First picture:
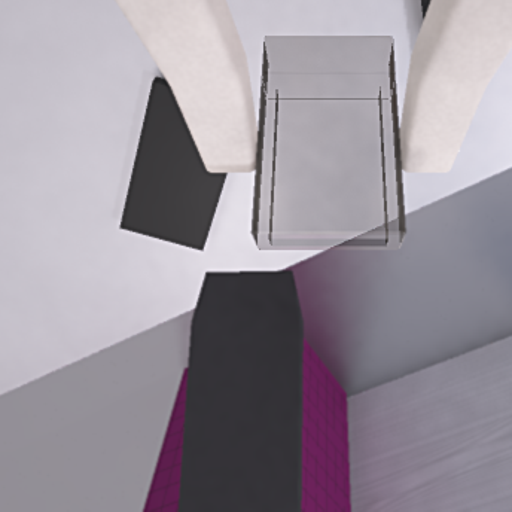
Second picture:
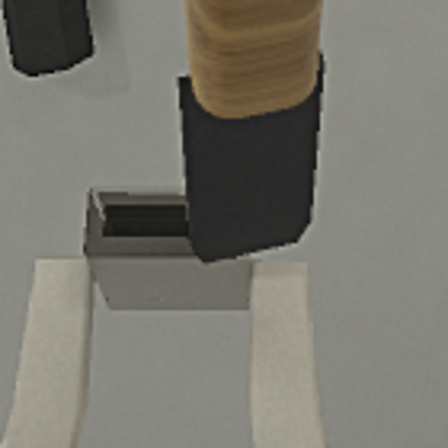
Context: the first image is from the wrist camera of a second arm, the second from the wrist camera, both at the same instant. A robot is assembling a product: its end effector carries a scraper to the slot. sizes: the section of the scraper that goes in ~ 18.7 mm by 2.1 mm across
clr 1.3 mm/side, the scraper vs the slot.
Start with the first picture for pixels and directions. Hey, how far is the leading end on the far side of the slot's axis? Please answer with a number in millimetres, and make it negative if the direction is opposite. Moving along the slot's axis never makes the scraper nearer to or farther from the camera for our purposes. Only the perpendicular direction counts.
-4.6

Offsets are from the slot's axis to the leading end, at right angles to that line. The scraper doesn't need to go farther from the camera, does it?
Yes, it does.

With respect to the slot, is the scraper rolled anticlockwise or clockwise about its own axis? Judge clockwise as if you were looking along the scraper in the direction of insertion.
Anticlockwise

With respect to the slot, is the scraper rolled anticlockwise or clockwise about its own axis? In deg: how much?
13° anticlockwise

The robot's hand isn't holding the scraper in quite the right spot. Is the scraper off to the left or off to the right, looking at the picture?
It's off to the left.

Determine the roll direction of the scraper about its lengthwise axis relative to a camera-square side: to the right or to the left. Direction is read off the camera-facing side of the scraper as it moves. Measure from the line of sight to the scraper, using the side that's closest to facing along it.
Left

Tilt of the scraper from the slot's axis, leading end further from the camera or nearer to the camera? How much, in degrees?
10° nearer

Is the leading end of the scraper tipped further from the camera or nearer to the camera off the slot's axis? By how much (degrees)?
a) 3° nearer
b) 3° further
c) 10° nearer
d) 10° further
c
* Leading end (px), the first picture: (248, 271)
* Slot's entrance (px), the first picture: (328, 242)
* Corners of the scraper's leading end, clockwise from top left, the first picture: (205, 271), (290, 270), (292, 270), (208, 272)
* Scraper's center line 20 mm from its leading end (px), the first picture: (243, 402)
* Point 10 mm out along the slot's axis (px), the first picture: (328, 298)
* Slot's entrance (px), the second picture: (168, 221)
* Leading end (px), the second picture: (250, 249)
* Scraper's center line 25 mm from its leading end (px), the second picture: (250, 175)
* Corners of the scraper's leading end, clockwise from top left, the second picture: (202, 257), (295, 235), (297, 242), (203, 264)
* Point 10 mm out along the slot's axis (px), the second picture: (165, 204)
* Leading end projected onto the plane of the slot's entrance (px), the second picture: (250, 259)
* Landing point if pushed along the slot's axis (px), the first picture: (251, 233)
